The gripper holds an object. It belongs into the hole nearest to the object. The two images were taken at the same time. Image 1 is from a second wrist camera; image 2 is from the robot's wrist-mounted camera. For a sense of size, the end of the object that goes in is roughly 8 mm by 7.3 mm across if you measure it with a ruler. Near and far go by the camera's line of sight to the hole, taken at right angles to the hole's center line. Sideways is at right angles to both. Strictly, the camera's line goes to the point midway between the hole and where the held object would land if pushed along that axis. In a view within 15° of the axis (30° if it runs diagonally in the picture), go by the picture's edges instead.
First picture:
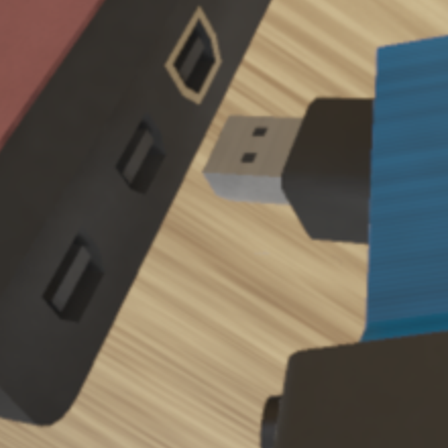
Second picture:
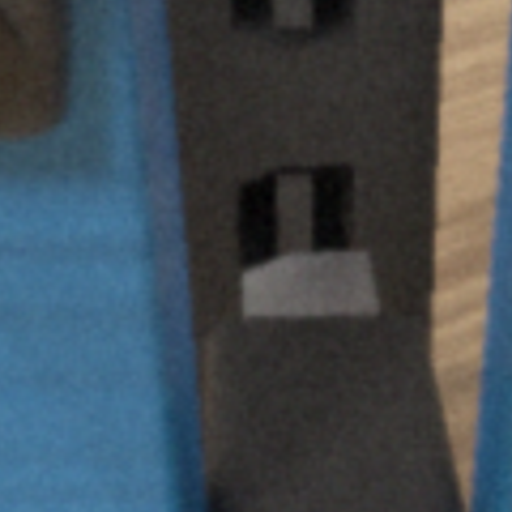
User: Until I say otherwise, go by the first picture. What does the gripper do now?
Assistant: It's lined up and straight, so guide it straight in.
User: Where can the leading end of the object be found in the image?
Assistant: [225, 161]
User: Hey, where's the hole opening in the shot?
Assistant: [143, 156]
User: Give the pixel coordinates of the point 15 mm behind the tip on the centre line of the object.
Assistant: [333, 167]
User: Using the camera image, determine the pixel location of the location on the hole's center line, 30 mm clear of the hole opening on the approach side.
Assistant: [353, 168]
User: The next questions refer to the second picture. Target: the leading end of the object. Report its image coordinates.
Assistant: [305, 313]
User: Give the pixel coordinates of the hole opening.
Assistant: [296, 226]
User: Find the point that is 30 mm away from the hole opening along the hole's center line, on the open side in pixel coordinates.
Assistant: [322, 469]
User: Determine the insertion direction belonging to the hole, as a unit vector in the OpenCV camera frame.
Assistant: [-0.06, -0.60, 0.80]
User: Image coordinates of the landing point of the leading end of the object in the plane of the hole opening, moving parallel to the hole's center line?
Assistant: [296, 225]
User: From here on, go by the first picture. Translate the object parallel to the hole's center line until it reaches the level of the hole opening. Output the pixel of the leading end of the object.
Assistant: [143, 157]
